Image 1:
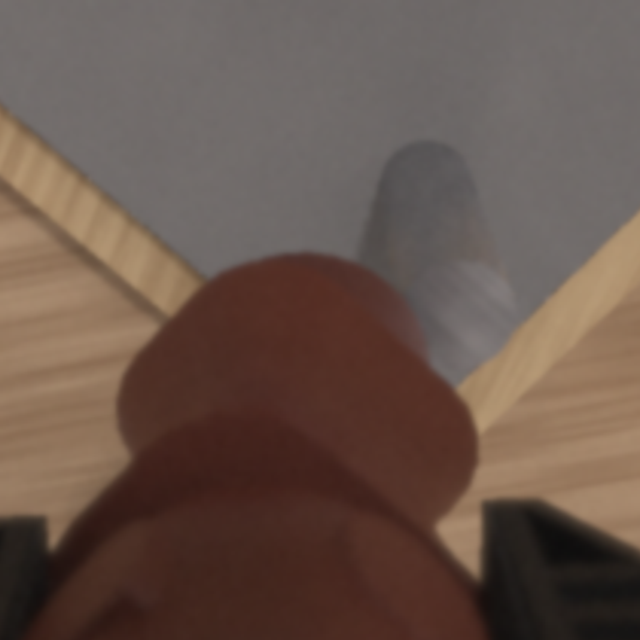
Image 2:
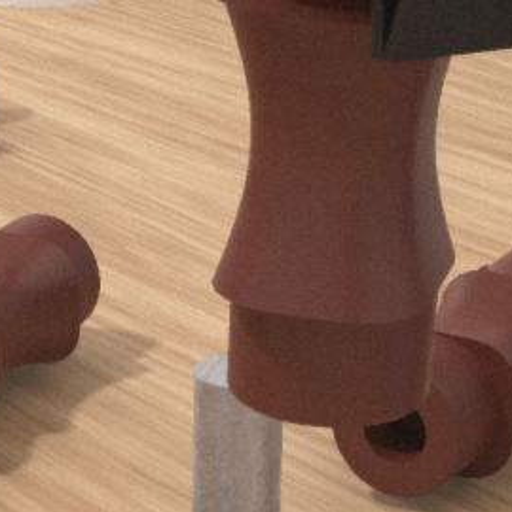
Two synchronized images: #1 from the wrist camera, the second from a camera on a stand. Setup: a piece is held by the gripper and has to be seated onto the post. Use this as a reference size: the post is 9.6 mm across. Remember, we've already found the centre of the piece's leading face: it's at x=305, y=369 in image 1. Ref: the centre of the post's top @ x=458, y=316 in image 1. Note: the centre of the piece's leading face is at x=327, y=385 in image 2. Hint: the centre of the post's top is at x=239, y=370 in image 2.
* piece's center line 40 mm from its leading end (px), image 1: x=271, y=622
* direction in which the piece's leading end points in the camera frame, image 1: [0.08, -0.37, 0.92]
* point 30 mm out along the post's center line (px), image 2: x=245, y=85
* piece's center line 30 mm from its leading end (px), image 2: x=347, y=92
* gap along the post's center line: 2.3 mm
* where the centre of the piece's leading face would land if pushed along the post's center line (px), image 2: x=326, y=406
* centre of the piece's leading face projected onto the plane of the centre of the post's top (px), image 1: x=305, y=358

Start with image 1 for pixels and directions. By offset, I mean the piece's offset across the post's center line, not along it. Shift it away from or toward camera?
Toward

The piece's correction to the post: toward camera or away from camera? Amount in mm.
Toward camera, 2.2 mm.

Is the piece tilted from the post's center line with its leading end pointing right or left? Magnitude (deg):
right, 3 degrees

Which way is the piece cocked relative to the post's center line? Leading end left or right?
right

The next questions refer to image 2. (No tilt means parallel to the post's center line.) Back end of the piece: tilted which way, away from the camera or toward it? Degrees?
Toward the camera, 2°

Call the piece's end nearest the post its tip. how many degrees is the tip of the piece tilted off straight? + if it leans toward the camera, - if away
-2°
